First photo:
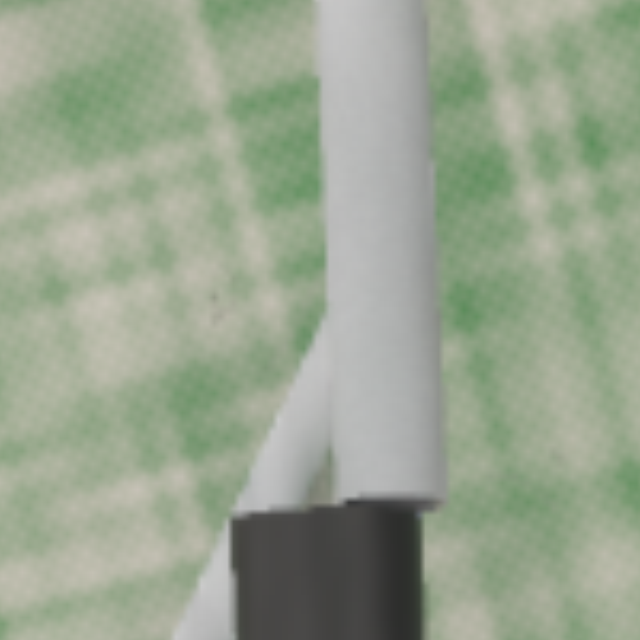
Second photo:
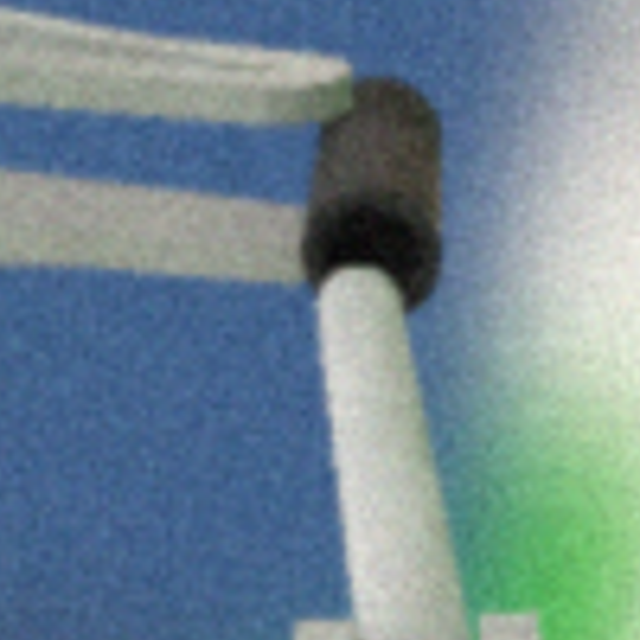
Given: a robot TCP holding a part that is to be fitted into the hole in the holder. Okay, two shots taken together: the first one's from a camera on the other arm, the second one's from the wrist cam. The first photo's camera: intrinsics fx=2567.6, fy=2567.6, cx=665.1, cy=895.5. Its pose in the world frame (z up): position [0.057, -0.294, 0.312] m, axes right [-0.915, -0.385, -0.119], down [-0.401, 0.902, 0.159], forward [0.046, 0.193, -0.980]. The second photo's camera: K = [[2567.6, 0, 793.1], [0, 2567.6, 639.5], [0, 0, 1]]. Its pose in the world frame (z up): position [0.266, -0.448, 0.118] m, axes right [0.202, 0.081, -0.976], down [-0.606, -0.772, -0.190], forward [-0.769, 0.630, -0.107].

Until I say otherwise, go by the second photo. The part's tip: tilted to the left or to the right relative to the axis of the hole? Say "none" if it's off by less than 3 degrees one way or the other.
left

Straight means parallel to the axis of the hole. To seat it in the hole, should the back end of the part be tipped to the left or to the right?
left

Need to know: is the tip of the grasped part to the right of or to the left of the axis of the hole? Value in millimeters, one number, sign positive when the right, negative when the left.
-0.8

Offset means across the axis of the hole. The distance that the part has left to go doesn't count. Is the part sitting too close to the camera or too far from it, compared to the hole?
Too far
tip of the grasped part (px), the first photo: (392, 505)
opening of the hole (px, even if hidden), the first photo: (325, 517)
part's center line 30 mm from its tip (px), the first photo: (373, 70)
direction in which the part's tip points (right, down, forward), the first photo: [0.05, 1.00, -0.04]
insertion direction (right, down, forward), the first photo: [0.05, 1.00, 0.05]
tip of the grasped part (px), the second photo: (359, 306)
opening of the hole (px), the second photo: (371, 256)
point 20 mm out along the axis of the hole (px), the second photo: (366, 328)
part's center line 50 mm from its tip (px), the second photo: (394, 522)
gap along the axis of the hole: 0.5 mm
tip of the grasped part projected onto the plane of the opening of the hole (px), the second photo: (359, 304)
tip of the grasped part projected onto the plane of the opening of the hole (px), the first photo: (392, 512)
